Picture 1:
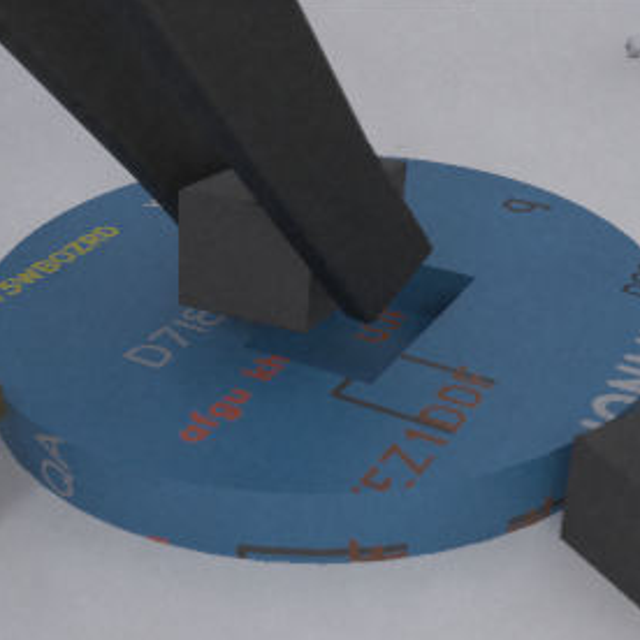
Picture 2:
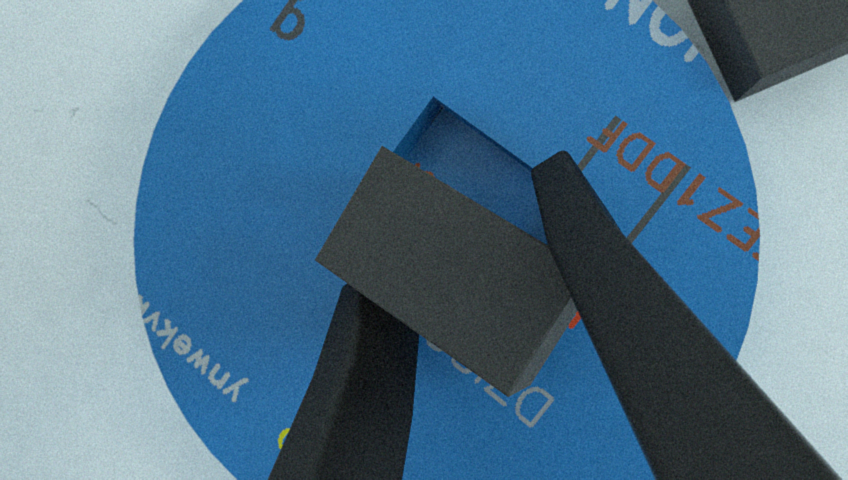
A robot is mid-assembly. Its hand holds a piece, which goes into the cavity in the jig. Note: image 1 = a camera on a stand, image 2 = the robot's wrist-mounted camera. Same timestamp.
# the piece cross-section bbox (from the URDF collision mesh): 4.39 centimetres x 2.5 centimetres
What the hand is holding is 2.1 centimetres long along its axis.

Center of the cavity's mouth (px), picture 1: [365, 309]
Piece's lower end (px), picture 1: [295, 283]
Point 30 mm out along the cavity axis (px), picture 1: [367, 163]
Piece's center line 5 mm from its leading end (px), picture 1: [297, 258]
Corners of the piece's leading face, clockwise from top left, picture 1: [179, 305], [287, 242], [397, 264], [306, 335]
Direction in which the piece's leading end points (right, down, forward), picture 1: [-0.06, 0.90, 0.43]
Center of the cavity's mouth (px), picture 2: [479, 208]
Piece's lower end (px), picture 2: [472, 271]
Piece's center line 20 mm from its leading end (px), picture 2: [443, 264]
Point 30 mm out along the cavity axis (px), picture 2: [457, 196]
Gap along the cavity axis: 6.4 mm
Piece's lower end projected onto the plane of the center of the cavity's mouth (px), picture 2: [476, 270]
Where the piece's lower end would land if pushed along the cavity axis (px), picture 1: [296, 313]

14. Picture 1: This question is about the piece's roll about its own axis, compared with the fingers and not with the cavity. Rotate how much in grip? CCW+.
-30°

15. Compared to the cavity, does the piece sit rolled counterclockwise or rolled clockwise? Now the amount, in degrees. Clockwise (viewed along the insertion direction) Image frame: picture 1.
Counterclockwise, 6°

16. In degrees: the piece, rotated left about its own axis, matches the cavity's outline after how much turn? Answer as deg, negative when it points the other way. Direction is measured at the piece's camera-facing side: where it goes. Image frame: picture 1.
+6

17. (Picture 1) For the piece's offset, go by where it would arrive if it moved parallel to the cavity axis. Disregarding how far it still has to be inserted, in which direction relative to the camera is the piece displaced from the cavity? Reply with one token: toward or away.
toward

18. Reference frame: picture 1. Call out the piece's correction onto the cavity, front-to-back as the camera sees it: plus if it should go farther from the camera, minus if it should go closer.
+1.1 mm

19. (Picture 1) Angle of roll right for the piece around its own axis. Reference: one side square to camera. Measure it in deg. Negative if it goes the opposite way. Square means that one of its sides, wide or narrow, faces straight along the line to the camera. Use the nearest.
-25

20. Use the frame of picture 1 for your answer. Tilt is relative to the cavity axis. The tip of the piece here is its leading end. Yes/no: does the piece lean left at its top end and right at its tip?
no

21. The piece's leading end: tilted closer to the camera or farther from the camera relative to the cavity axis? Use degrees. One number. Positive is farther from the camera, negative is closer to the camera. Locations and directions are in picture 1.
-8

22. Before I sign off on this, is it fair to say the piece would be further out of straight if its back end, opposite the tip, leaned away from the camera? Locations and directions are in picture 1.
Yes
